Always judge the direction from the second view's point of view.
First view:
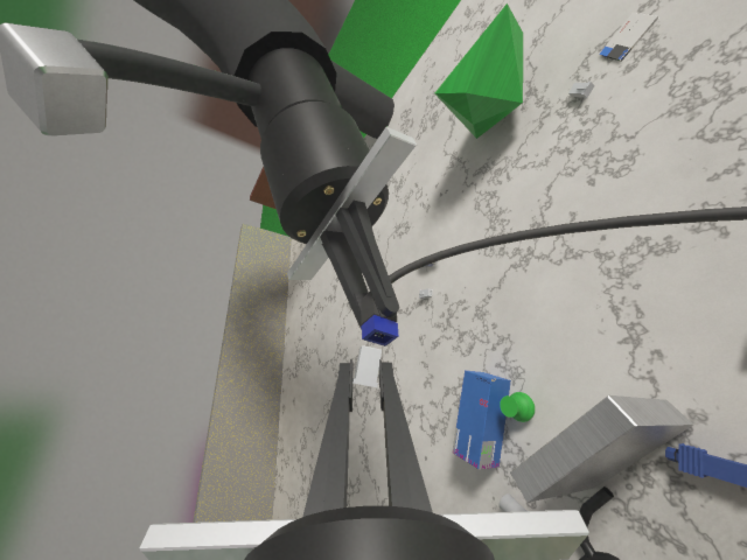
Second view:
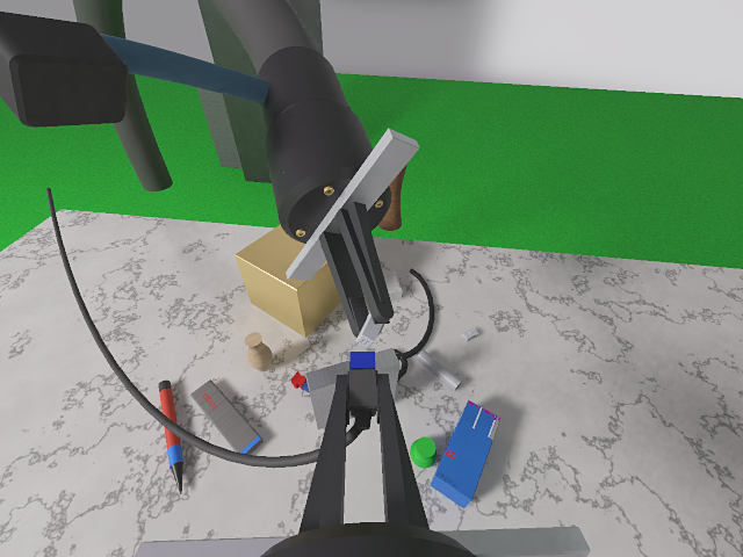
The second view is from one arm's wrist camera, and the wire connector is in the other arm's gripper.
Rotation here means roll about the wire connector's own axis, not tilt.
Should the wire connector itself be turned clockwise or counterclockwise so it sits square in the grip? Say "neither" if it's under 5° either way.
Clockwise
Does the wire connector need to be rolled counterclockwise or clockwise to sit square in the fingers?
Clockwise
